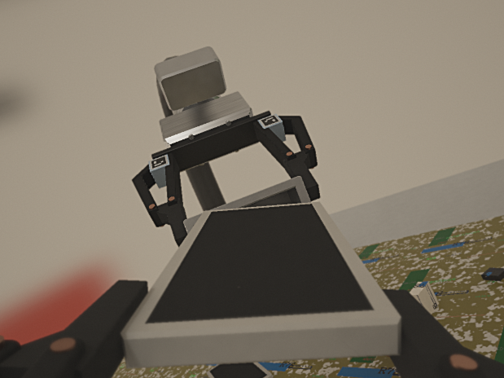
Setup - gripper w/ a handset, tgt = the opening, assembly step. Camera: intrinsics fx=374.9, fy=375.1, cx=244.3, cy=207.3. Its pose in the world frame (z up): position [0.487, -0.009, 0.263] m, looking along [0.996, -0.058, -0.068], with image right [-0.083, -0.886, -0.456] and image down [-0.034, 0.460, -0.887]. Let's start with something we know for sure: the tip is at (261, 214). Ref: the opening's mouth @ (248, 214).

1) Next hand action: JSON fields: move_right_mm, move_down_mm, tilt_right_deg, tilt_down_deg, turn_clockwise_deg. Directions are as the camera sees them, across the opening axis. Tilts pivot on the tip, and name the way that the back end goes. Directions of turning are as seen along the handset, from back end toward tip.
{"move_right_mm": -6.8, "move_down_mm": -0.1, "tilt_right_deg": 5, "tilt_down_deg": -15, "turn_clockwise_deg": -16}
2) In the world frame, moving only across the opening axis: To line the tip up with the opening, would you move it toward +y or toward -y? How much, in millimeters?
6.0 mm +y
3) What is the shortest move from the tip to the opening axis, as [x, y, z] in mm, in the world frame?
[0.3, 6.0, 3.3]
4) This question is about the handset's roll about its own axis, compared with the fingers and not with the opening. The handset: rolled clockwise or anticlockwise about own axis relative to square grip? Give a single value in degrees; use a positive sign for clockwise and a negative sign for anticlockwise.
-6
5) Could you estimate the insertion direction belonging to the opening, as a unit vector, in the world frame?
[1.00, 0.00, -0.08]
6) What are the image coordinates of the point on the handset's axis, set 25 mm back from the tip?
(261, 225)
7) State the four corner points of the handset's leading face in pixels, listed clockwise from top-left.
(206, 212), (317, 203), (318, 216), (207, 224)
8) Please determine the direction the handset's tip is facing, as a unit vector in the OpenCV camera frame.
[0.05, -0.22, 0.97]
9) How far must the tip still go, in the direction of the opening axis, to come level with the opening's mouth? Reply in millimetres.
Can't tell exactly when looking along the axis: roughly 1 to 26 mm. A side view would help.
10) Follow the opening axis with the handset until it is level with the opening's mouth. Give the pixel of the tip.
(259, 214)
